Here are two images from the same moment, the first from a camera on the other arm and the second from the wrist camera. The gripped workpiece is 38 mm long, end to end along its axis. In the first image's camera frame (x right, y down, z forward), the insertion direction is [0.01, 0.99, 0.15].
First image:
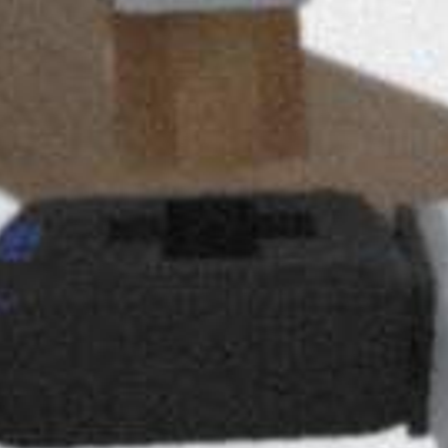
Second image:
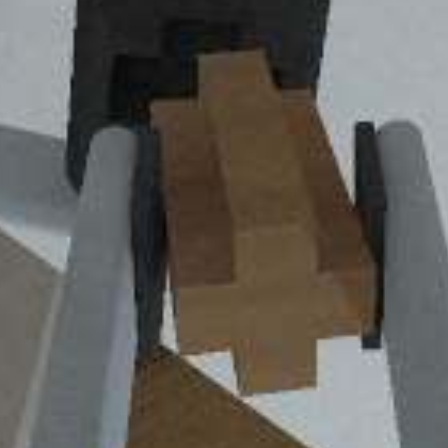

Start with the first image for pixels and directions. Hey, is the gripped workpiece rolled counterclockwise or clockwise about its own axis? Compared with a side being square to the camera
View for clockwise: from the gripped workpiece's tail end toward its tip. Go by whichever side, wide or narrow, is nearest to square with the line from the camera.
counterclockwise

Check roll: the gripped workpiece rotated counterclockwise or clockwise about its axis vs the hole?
counterclockwise

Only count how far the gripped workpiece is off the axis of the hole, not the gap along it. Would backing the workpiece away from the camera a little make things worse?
Yes

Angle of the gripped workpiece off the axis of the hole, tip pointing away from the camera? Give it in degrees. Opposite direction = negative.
-6.9

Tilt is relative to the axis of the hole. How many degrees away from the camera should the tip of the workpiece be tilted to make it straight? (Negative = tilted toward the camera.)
6.9°
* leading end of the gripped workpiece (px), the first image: [210, 160]
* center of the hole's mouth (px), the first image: [210, 227]
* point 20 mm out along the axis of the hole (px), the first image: [206, 30]
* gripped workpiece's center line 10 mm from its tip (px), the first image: [204, 64]
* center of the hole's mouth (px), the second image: [194, 95]
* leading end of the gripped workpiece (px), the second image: [232, 123]
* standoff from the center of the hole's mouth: 5.7 mm
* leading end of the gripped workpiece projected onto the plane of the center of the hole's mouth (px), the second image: [232, 100]
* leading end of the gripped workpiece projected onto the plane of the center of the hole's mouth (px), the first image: [211, 214]

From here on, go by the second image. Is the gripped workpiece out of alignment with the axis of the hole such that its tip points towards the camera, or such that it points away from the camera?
away
